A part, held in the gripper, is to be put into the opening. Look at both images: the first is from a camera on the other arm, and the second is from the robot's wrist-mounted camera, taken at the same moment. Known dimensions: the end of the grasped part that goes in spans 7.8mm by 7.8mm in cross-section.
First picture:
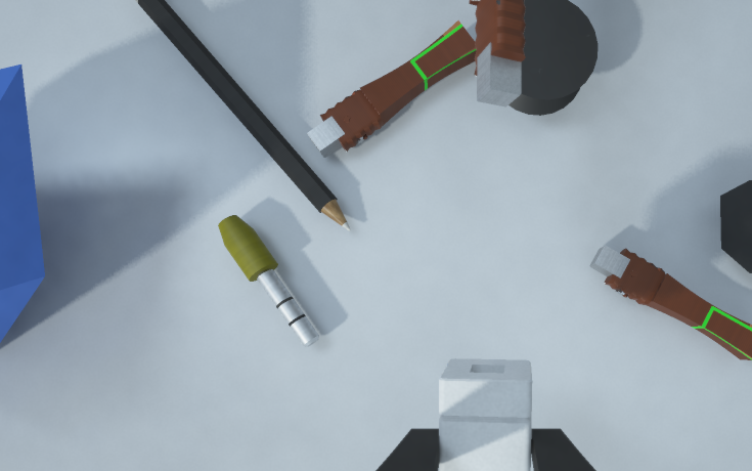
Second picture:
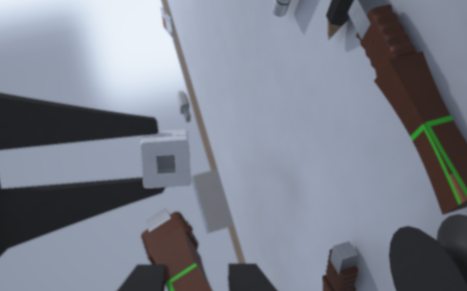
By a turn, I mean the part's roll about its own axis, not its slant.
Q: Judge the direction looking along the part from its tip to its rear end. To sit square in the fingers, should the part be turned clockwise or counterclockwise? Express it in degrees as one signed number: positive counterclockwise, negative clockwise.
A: +30
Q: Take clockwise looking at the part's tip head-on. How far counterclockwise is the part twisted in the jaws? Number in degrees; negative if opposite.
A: -30
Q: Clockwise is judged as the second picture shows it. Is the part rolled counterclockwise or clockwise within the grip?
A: Counterclockwise
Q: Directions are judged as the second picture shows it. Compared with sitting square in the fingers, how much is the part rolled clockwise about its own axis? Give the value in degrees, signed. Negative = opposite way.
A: -30
